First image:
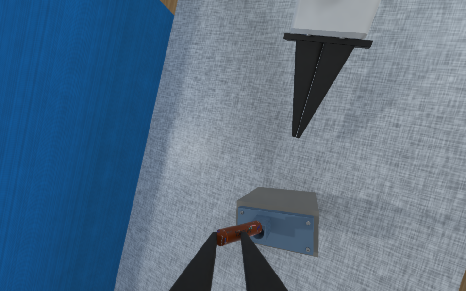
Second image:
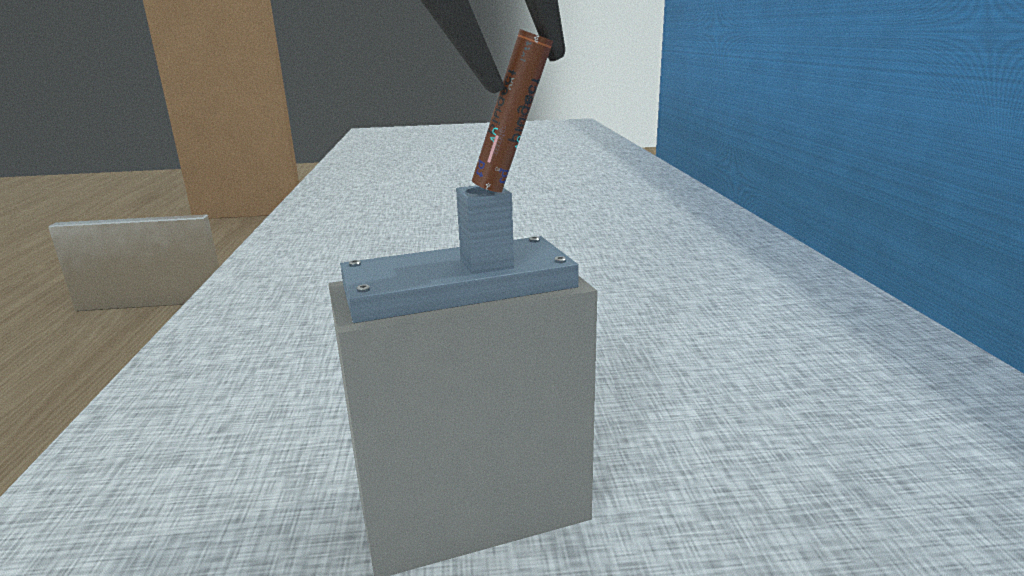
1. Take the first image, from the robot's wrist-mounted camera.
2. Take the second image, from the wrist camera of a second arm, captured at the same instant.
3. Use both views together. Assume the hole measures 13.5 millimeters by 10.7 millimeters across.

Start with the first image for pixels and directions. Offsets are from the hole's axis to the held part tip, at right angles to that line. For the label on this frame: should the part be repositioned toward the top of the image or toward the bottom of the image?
Bottom
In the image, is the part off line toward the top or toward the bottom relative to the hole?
Toward the top
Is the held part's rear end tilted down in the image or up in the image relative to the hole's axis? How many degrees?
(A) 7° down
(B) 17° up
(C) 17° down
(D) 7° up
D
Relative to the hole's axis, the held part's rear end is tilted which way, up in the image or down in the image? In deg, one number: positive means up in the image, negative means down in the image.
7
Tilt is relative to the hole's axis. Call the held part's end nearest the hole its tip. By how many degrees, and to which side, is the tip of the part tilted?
19° to the right
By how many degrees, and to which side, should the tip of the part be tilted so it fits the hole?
19° to the left
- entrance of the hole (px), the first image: [257, 232]
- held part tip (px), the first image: [256, 227]
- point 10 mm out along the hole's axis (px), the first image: [254, 236]
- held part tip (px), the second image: [488, 185]
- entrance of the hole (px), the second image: [483, 189]
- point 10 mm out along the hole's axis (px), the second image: [482, 163]
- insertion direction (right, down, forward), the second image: [0.03, 0.92, 0.38]
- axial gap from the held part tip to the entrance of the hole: 2.9 mm
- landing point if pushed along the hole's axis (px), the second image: [488, 193]
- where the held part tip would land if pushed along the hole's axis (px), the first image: [257, 226]
